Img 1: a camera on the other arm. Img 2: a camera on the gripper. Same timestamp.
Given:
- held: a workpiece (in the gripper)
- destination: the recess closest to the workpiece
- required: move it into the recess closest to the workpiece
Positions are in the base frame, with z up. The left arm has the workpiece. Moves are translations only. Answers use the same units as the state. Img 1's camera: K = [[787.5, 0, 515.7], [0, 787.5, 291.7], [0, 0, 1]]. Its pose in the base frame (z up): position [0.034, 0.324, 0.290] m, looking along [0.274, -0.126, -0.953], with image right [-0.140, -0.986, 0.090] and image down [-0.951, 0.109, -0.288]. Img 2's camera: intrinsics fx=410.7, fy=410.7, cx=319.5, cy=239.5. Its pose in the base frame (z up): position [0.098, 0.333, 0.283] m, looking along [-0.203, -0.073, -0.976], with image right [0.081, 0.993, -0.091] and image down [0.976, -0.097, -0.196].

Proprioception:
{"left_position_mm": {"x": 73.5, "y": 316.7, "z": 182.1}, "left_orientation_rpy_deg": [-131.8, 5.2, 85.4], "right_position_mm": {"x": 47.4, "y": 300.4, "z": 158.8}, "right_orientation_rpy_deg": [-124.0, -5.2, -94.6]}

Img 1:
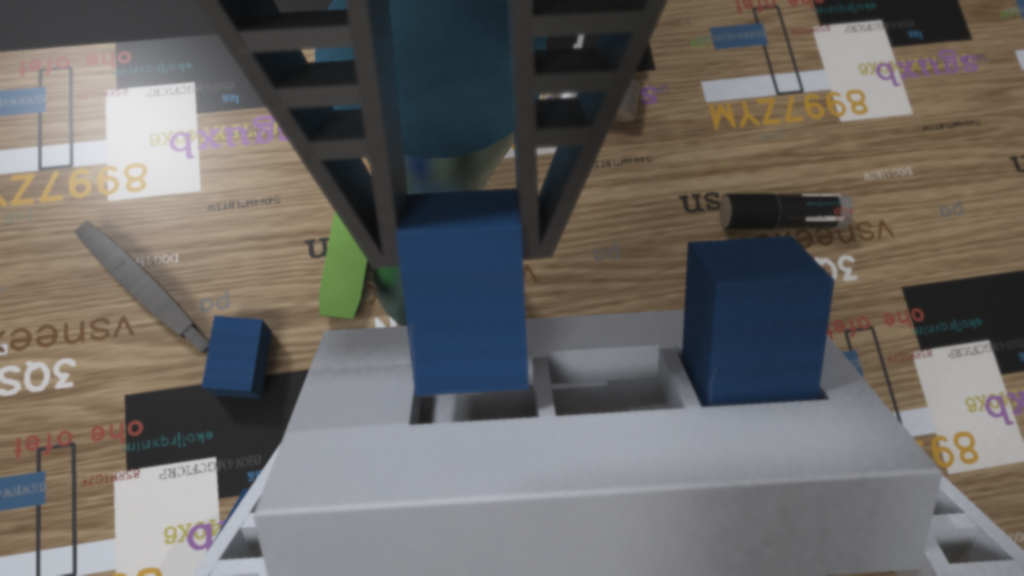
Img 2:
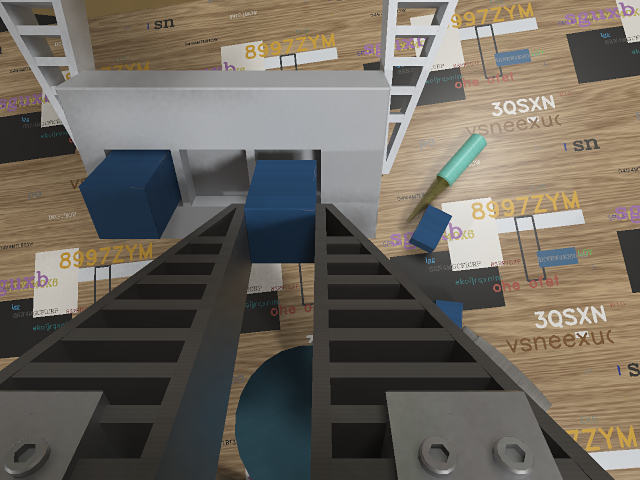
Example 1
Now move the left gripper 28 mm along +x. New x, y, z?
{"x": 101.5, "y": 316.7, "z": 182.1}
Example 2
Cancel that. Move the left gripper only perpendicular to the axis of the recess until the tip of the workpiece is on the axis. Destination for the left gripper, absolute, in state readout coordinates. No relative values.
{"x": 73.5, "y": 316.7, "z": 182.1}
